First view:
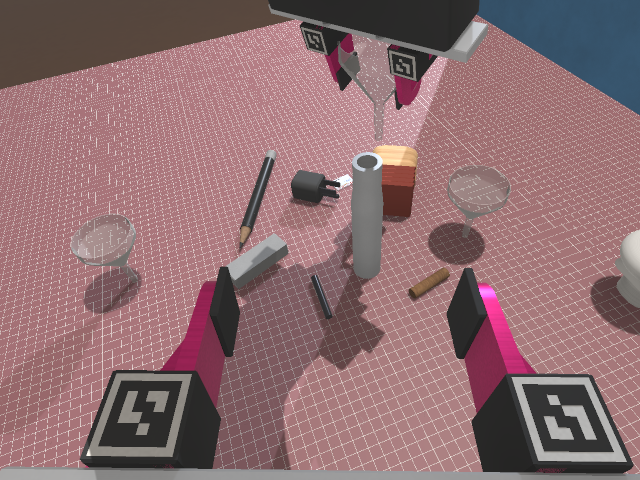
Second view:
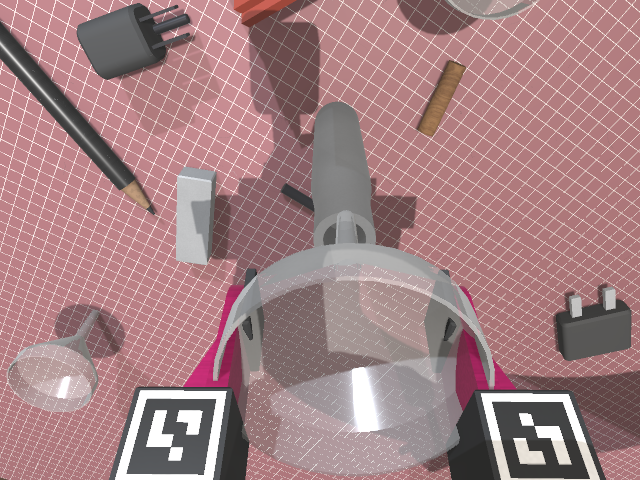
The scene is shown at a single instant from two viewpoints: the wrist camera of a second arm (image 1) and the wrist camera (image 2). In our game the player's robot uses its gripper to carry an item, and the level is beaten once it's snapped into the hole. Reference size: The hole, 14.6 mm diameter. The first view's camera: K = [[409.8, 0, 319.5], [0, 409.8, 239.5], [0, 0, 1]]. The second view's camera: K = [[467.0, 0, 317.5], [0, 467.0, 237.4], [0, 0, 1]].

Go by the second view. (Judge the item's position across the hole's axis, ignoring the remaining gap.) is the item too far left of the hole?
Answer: no
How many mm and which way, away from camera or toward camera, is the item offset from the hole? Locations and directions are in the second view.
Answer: 14.1 mm toward the camera.
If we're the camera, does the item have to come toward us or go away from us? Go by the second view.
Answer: away from us
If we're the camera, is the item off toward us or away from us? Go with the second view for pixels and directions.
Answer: toward us
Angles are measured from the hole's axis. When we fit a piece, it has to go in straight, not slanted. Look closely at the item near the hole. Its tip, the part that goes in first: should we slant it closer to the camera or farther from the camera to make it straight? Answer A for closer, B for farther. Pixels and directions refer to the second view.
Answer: A
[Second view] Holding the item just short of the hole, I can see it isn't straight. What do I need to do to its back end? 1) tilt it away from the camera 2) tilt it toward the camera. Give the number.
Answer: 1
